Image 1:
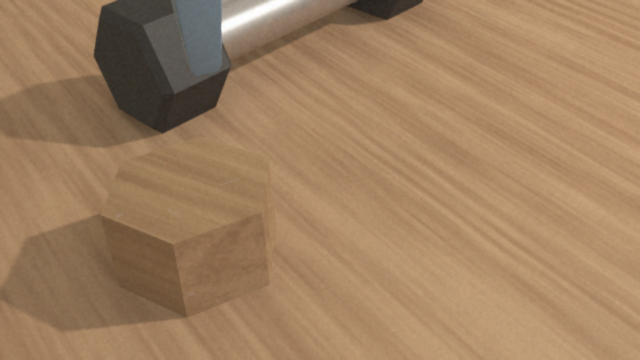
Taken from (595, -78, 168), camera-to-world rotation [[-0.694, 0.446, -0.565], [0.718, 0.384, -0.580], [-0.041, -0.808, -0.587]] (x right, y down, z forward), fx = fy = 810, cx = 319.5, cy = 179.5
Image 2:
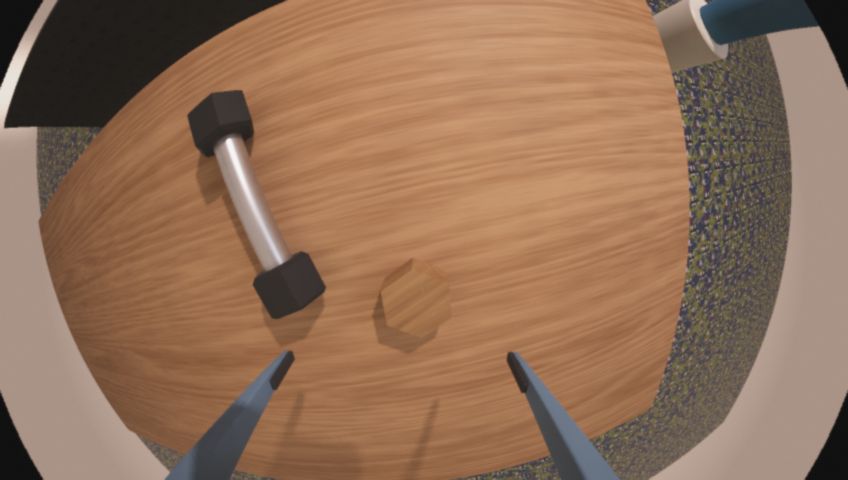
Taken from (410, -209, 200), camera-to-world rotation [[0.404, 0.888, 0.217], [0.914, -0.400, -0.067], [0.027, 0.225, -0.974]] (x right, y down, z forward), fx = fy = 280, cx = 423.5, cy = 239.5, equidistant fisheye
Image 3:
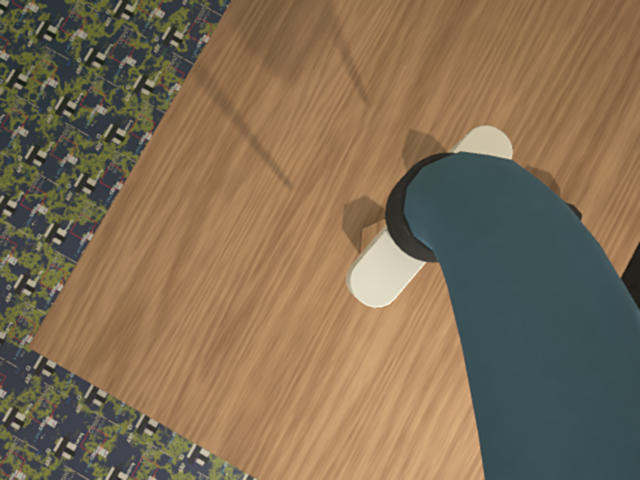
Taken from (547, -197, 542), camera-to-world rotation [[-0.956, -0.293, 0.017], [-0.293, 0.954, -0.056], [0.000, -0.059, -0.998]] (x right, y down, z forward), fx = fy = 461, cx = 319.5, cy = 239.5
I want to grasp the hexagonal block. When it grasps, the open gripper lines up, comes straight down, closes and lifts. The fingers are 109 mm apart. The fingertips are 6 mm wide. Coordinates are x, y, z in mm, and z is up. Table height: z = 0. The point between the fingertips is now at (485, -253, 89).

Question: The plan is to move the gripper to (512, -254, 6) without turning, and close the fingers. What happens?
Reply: It slips out as the fingers close.

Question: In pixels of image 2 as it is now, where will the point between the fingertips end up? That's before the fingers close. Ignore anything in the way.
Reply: (417, 322)

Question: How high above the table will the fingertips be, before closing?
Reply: 6 mm

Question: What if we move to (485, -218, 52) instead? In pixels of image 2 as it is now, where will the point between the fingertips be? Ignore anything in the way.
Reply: (455, 302)

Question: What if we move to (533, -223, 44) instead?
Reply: (472, 356)

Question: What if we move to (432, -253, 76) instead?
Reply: (351, 259)
